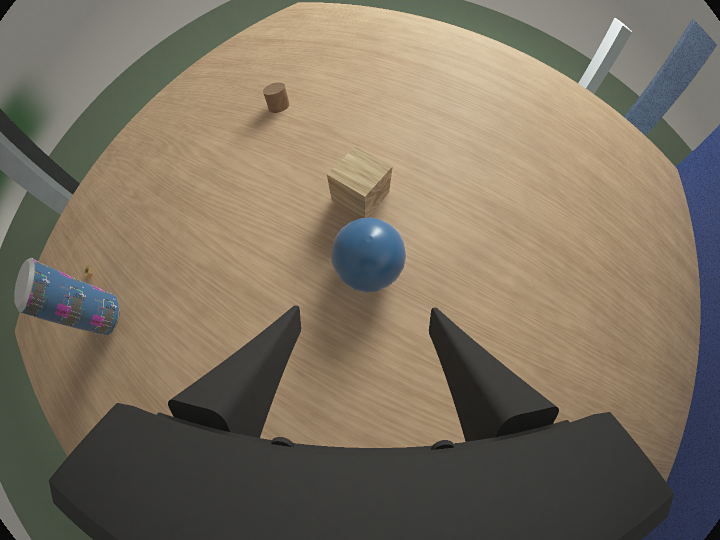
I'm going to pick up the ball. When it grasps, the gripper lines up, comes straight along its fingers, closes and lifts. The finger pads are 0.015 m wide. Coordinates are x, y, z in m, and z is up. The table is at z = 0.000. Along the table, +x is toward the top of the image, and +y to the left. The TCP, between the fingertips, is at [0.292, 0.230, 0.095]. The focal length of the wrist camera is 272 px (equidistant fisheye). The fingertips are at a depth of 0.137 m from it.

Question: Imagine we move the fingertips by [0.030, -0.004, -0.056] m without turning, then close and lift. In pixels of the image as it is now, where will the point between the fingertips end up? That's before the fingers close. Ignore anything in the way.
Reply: [369, 290]

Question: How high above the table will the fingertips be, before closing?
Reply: 0.039 m

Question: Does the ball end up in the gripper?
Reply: No.

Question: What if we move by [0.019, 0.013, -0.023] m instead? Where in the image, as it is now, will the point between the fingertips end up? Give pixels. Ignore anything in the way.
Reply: [344, 294]

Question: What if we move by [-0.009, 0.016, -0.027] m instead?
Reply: [338, 340]

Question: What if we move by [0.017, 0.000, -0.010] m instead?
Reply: [364, 292]

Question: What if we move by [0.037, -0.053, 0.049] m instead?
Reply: [492, 208]
